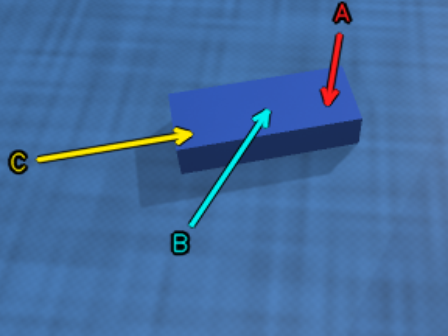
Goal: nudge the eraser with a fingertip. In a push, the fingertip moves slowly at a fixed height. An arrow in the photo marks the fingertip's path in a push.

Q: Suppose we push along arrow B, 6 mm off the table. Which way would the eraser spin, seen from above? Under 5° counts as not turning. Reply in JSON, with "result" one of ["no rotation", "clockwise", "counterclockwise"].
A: {"result": "clockwise"}
